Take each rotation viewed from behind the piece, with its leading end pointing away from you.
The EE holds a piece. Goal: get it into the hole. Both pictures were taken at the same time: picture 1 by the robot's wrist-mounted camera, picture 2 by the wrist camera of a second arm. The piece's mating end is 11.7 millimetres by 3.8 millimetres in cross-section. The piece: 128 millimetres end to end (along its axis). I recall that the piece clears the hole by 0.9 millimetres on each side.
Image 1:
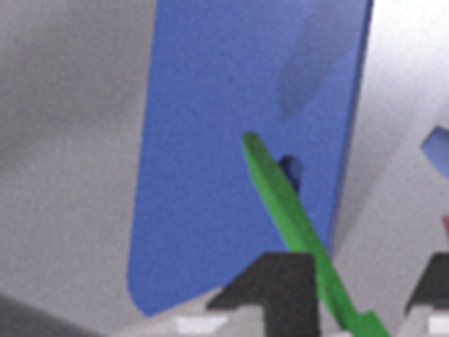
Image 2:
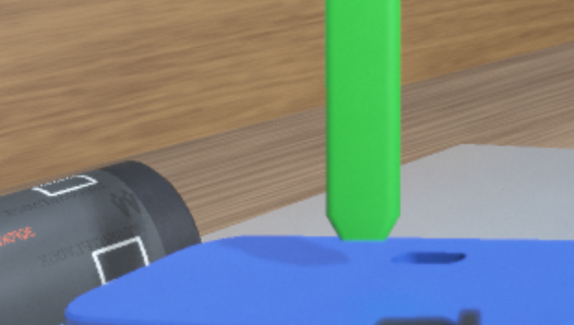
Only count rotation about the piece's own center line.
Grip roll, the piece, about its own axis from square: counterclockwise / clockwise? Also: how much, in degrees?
Counterclockwise, 7 deg
